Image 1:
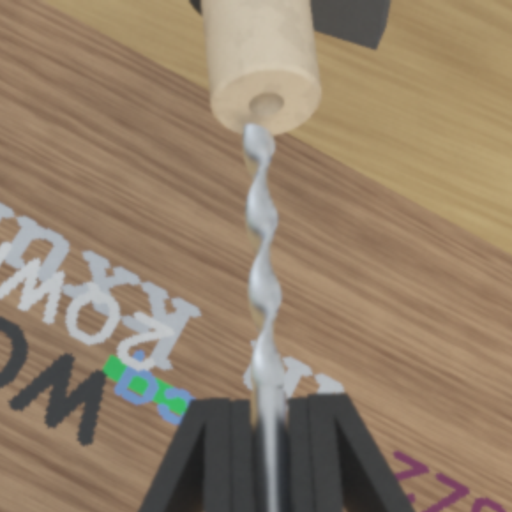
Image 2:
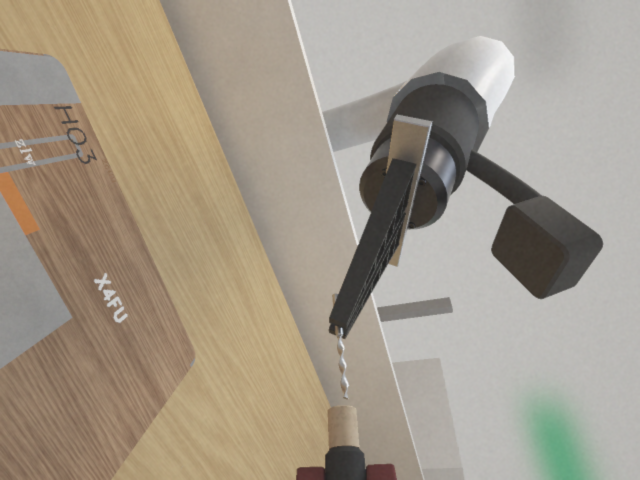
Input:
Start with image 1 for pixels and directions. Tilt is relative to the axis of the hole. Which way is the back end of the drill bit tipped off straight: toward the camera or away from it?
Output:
The back end is tipped away from the camera.

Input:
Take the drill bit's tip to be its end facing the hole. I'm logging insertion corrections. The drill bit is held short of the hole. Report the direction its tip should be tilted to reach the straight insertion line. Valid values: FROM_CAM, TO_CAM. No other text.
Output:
FROM_CAM

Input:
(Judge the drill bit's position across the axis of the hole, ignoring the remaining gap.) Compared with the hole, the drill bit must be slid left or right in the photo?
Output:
Right

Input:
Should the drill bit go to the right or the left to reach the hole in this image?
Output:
The right

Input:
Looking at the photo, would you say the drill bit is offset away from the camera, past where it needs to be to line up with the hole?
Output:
No

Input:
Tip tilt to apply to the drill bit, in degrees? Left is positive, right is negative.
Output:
+3°

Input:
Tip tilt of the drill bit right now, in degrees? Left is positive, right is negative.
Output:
-3°

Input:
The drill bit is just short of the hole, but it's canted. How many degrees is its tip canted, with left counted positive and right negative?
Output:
-3°
